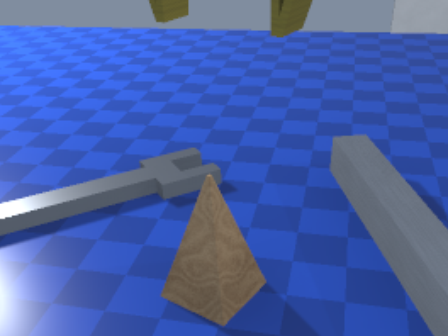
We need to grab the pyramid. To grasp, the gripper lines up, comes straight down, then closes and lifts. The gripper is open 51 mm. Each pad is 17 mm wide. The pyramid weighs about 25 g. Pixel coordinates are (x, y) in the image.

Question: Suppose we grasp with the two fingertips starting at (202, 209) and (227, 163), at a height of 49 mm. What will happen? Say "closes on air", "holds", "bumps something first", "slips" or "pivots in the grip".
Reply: bumps something first
